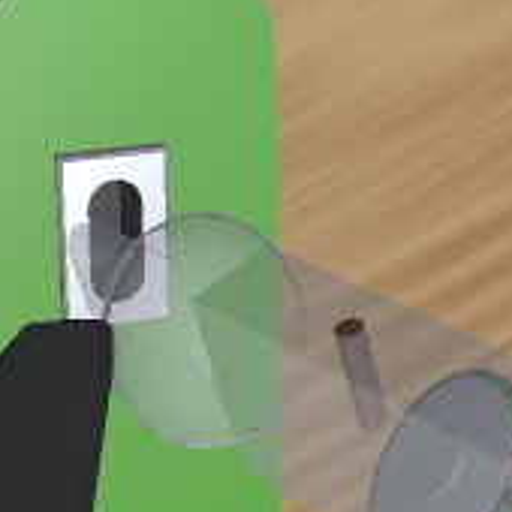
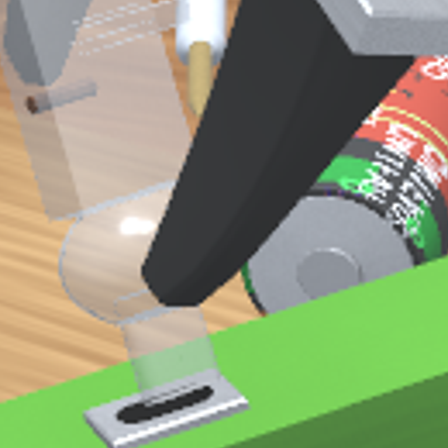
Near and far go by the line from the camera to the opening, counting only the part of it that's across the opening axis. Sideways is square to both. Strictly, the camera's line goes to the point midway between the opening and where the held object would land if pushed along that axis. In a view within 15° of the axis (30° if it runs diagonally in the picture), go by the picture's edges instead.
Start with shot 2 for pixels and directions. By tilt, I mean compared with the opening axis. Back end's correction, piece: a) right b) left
a
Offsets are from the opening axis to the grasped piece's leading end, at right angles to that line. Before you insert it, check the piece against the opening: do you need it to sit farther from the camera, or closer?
Farther
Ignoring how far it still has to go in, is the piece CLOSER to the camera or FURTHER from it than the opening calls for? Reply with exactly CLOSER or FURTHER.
CLOSER
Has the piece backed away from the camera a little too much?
No
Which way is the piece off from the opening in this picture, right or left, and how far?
Right, 2.4 mm
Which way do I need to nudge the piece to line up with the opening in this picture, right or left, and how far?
Left, 2.4 mm
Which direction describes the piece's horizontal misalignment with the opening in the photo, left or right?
Right
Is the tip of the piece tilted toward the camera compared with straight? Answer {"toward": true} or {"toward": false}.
{"toward": true}
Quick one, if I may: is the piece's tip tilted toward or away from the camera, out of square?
Toward
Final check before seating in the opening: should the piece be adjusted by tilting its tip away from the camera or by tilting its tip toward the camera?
It should be adjusted by tilting its tip 20° away from the camera.
